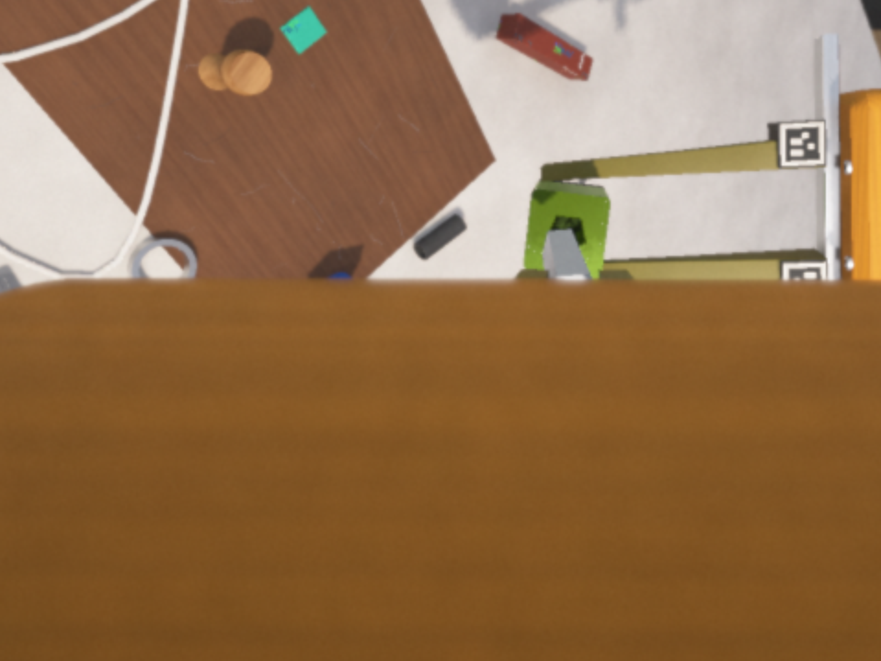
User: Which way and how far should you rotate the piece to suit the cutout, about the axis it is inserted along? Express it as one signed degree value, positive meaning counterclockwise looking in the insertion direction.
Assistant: -11°
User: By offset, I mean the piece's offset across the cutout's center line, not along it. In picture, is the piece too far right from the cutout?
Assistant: No
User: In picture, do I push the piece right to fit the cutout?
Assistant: Yes
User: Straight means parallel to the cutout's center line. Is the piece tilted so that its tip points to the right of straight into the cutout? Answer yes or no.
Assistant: no
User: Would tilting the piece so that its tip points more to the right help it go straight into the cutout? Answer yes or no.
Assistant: yes
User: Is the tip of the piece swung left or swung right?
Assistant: It's swung left.
